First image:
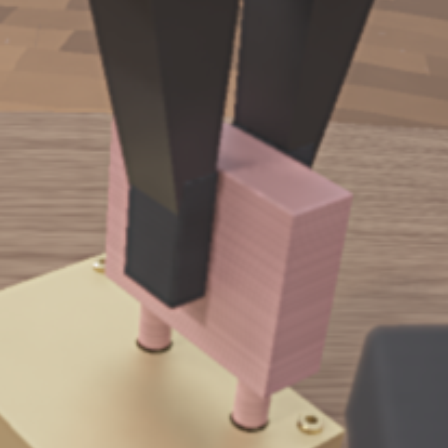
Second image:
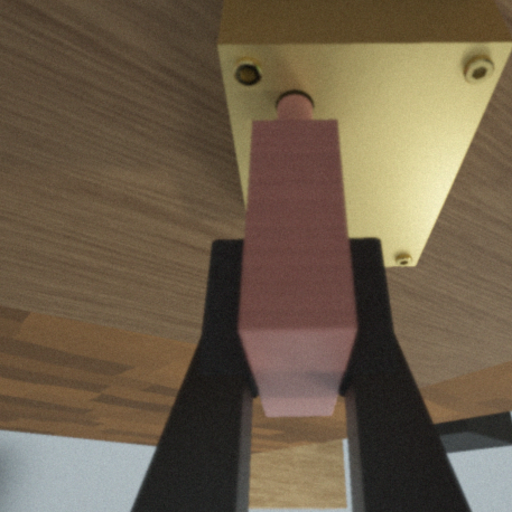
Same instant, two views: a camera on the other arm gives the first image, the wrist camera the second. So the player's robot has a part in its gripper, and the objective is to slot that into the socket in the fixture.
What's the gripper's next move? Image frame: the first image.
It's lined up and straight, so guide it straight in.
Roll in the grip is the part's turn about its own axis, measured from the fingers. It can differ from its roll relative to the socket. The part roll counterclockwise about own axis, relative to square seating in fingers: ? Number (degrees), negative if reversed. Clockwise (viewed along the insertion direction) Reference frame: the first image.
0.0
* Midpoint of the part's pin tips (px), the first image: (200, 377)
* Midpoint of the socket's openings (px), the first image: (200, 379)
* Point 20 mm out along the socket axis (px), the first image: (208, 306)
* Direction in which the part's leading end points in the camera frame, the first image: [-0.08, 0.79, 0.61]
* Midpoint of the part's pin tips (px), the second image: (295, 160)
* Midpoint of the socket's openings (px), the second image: (295, 159)
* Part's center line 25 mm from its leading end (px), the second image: (296, 240)
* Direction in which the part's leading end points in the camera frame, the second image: [-0.02, -0.84, 0.54]
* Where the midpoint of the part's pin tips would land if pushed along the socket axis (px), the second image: (295, 159)
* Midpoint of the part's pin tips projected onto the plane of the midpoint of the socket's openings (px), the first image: (200, 379)
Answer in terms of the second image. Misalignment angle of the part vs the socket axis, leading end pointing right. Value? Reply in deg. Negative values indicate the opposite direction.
0.0
